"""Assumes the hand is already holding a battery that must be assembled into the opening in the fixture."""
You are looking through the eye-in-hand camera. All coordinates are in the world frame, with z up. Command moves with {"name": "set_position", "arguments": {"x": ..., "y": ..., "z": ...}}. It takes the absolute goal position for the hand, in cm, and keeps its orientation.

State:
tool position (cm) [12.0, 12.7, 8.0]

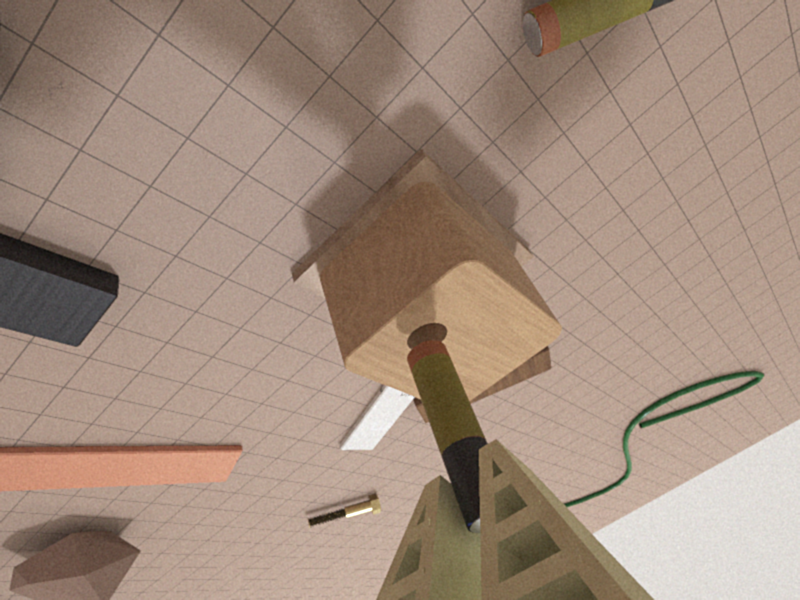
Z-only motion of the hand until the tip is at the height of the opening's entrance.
{"name": "set_position", "arguments": {"x": 12.0, "y": 12.7, "z": 7.3}}
